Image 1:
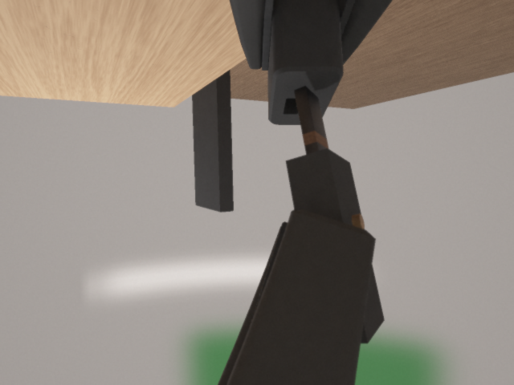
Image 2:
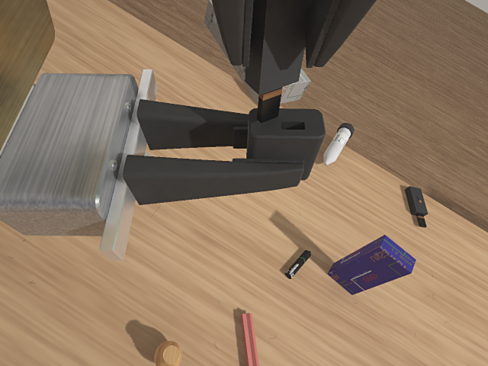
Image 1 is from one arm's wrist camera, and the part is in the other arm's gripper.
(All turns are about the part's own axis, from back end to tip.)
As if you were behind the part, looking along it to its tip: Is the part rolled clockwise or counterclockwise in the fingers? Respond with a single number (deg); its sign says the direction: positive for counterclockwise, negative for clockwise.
31
